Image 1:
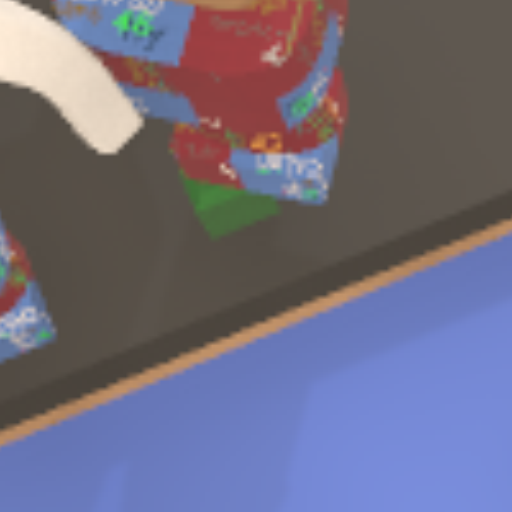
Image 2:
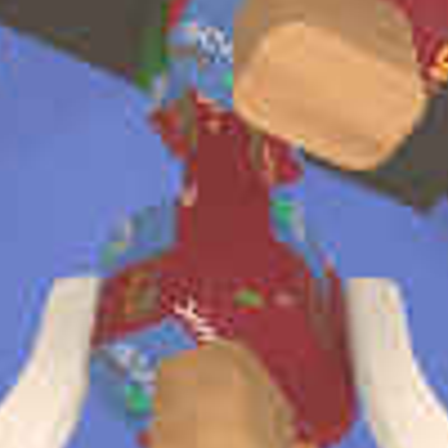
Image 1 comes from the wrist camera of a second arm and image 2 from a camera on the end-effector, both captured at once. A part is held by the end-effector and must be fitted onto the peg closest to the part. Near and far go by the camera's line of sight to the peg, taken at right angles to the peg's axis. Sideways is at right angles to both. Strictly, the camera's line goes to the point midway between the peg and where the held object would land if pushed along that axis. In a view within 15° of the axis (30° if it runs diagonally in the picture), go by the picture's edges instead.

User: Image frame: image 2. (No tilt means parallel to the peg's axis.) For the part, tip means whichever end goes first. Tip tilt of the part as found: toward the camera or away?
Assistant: As found, the tip is tilted 2° away from the camera.
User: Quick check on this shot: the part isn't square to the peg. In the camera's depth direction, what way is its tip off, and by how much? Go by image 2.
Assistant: Away from the camera, 2°
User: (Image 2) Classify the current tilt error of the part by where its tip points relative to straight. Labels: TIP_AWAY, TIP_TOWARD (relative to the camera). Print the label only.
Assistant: TIP_AWAY
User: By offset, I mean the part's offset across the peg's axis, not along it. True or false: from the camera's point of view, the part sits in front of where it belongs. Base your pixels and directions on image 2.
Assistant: False
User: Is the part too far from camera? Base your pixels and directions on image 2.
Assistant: Yes
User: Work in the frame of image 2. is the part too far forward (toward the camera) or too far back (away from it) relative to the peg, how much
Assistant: too far back, 1.6 mm
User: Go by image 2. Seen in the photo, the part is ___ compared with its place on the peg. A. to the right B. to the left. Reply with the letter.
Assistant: A
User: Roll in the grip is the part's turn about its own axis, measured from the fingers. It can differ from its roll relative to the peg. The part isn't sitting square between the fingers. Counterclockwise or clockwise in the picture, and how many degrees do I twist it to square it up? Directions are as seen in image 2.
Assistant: Clockwise, 27°
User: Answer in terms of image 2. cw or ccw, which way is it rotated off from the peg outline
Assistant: cw
